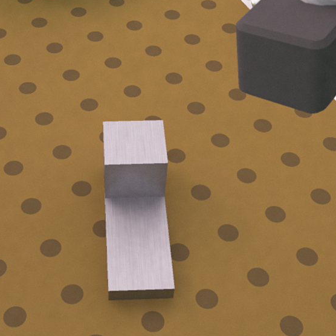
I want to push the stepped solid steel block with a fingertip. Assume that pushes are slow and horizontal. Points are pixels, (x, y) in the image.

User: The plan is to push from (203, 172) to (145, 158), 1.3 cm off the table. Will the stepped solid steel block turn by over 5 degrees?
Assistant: Yes
